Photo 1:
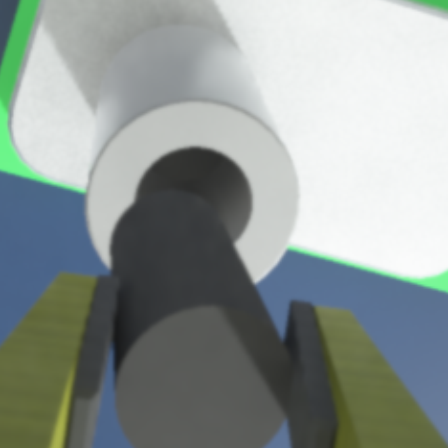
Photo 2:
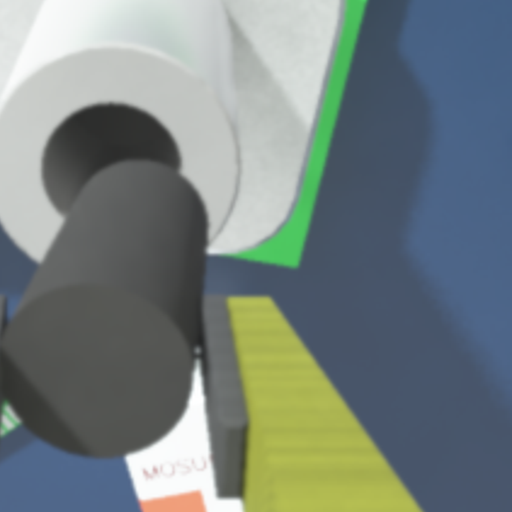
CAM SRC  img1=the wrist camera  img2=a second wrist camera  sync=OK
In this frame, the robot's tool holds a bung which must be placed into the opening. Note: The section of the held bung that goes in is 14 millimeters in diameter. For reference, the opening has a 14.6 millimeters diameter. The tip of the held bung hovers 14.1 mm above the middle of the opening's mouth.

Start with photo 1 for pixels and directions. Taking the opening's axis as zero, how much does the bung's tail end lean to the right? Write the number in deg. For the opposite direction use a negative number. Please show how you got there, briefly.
Tip at (168, 246)
20 mm back along its center line: (191, 335)
If it were straight, that would be at (174, 334)
The difference has a component of 16.4 px to the right
At about 11.13 px/mm, that's 16.4 / 11.13 = 1.5 mm
Its tail end leans asin(1.5 / 20) = 4° that way, so its tip points to the left
So: 4
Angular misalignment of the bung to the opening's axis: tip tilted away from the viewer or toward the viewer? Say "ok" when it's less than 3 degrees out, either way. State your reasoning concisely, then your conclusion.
Tip at (168, 246)
20 mm back along its center line: (191, 335)
If it were straight, that would be at (174, 334)
The difference has a component of 3.8 px away from the viewer
At about 10.37 px/mm, that's 3.8 / 10.37 = 0.4 mm
Its tail end leans asin(0.4 / 20) = 1° that way, so its tip points toward the viewer
So: ok
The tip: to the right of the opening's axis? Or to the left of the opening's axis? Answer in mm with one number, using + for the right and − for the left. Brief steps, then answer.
Tip at (168, 246), opening at (193, 204)
Gap along the axis ≈ 14.1 mm
Pushed straight in, it lands at (165, 199)
Its miss has a component of 28.0 px to the left
Scale that way ≈ 8.2 px/mm
Offset = 28.0 / 8.2 = 3.4 mm
So: -3.4
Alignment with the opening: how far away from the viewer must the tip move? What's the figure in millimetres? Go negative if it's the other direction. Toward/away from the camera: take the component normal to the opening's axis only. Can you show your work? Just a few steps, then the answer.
Photo 1: tip at (168, 246), opening at (193, 204)
Photo 2: tip at (140, 225), opening at (111, 171)
Let g be the gap along the axis, d the offset away from photo 1's camera, and s the offset to the right in photo 1
s ≈ -3.4 mm
In photo 1 it looks 4.0 mm out along the axis: 0.36 g + 0.93 d + 0.03 s = 4.0
In photo 2 it looks 4.5 mm out along the axis: 0.35 g - 0.86 d + 0.37 s = 4.5
Solving: g = 14.0 mm, d = -1.0 mm
So: 1.0
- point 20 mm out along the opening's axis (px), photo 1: (203, 273)
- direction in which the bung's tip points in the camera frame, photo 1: [-0.17, -0.17, 0.97]
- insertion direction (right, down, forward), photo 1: [-0.09, -0.16, 0.98]
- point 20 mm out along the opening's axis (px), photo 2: (98, 248)
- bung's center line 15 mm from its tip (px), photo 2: (119, 293)
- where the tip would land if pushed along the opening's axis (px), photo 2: (146, 173)
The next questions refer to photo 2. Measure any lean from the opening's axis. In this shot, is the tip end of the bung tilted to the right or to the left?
It's tilted to the right.
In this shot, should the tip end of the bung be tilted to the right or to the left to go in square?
It should be tilted to the left.
